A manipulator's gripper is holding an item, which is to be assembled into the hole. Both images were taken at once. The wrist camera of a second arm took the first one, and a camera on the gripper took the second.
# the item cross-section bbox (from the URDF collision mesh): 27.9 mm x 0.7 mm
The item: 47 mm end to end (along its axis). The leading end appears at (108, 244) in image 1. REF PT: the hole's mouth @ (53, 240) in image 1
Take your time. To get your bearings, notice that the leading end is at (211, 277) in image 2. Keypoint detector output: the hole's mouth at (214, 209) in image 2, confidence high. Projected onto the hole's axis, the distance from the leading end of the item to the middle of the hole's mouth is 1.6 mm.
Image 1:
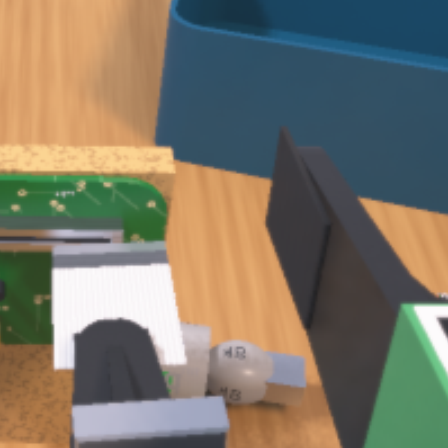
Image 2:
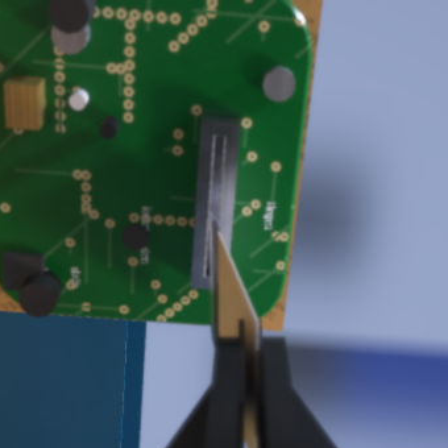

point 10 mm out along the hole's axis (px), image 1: (53, 268)
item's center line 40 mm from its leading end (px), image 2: (248, 378)
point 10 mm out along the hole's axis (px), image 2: (213, 228)
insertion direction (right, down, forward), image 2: [0.00, -0.49, 0.87]
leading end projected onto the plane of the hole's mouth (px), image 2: (211, 274)
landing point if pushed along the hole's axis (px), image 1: (108, 240)

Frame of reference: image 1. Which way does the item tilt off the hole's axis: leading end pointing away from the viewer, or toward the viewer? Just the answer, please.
away

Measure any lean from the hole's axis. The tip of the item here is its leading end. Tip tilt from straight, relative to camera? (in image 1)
10° away from the camera.

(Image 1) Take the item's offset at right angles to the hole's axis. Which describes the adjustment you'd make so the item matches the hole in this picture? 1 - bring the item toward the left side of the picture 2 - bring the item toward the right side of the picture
1

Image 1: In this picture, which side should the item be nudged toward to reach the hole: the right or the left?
It should be nudged toward the left.

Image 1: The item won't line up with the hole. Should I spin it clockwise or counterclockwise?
Spin it 5° clockwise.

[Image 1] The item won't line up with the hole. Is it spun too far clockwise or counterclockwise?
It's spun 5° too far counterclockwise.
